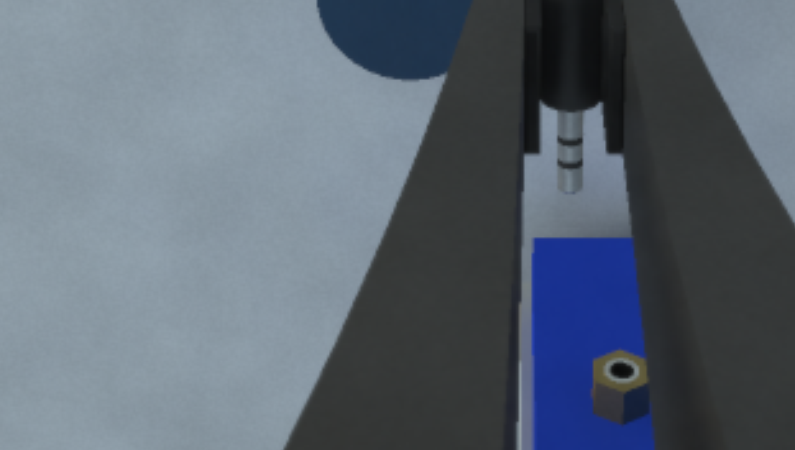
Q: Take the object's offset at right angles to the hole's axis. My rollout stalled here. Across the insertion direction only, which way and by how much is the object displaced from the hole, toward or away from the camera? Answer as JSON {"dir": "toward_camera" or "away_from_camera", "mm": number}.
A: {"dir": "toward_camera", "mm": 4.8}
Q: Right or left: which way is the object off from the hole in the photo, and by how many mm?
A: Left, 8.5 mm
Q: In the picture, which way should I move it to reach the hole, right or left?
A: right
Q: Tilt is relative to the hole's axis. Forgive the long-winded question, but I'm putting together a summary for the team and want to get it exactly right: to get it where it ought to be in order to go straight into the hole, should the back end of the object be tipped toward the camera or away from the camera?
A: Toward
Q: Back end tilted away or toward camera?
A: away
